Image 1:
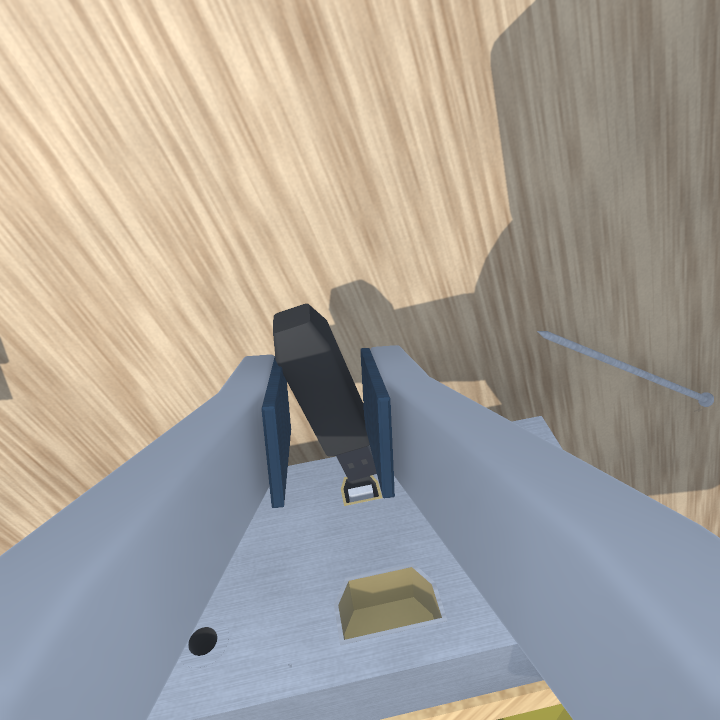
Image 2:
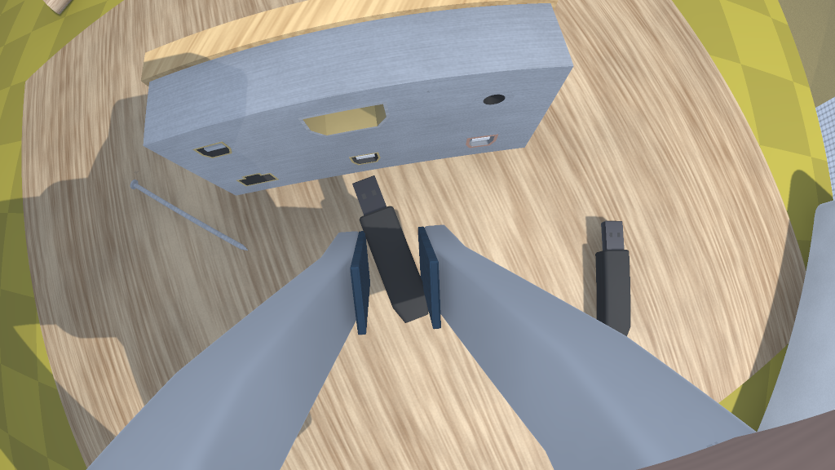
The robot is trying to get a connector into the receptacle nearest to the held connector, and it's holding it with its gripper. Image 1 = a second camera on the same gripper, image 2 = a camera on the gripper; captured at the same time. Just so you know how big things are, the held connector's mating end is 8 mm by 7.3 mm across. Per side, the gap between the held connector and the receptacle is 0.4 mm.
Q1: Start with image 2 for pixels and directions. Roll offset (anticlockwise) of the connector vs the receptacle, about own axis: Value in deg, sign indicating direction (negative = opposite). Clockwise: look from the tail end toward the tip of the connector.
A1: -5
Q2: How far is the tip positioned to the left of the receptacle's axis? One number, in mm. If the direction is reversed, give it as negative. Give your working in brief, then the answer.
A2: Tip at (364, 182), receptacle at (365, 159)
Gap along the axis ≈ 8.3 mm
Pushed straight in, it lands at (361, 159)
Its miss has a component of 4.5 px to the left
Scale that way ≈ 2.88 px/mm
Offset = 4.5 / 2.88 = 1.6 mm
Answer: 1.6
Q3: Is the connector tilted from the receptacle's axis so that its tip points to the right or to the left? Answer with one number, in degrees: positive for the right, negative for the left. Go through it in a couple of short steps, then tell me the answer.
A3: Tip at (364, 182)
30 mm back along its center line: (395, 264)
If it were straight, that would be at (375, 269)
The difference has a component of 20.3 px to the right
At about 3.04 px/mm, that's 20.3 / 3.04 = 6.7 mm
Its tail end leans asin(6.7 / 30) = 13° that way, so its tip points to the left
Answer: -13
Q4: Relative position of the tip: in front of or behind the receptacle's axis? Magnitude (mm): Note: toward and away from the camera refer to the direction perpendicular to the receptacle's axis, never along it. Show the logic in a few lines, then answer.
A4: Image 2: tip at (364, 182), receptacle at (365, 159)
Image 1: tip at (363, 467), receptacle at (360, 488)
Let g be the gap along the axis, d the offset away from image 2's camera, and s the offset to the right in image 2
s ≈ -1.6 mm
In image 2 it looks 7.7 mm out along the axis: 0.94 g + 0.34 d = 7.7
In image 1 it looks 5.1 mm out along the axis: 0.64 g + 0.77 d + 0.04 s = 5.1
Solving: g = 8.2 mm, d = -0.1 mm
Answer: 0.1 mm in front
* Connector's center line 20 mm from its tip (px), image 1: (337, 413)
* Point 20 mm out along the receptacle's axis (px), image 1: (352, 434)
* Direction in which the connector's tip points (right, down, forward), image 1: [0.31, 0.74, 0.60]
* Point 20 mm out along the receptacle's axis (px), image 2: (373, 215)
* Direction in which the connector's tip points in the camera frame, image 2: [-0.37, -0.92, 0.12]
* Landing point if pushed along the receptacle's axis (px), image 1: (365, 488)
